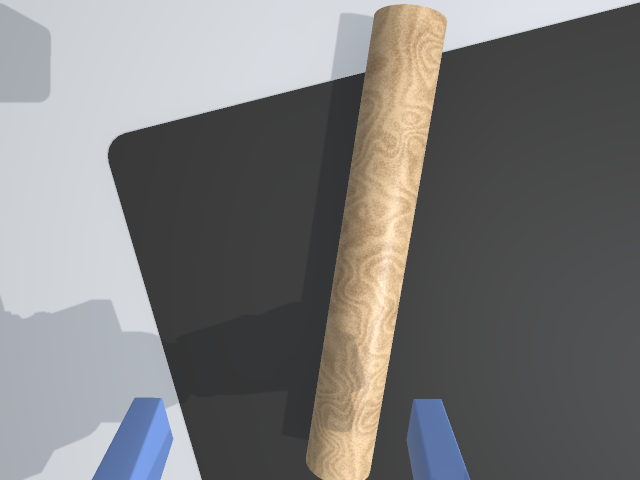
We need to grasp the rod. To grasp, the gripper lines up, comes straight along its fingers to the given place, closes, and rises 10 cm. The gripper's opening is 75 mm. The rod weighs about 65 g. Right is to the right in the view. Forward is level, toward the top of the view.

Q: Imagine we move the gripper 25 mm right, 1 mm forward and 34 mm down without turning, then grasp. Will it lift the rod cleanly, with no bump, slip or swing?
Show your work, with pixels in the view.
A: Open fingertips: [262, 371] and [457, 372]
Their height above the table: 27 mm
Way in: clear.
The fingers overlap it by 5 mm from their tips.
They meet a corner or a slope.
That's too steep for friction to hold.
Answer: No.

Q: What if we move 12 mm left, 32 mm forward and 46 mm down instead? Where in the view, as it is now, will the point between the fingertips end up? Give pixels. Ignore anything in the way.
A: [266, 287]

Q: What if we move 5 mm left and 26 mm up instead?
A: [262, 473]

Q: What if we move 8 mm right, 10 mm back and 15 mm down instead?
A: [315, 425]
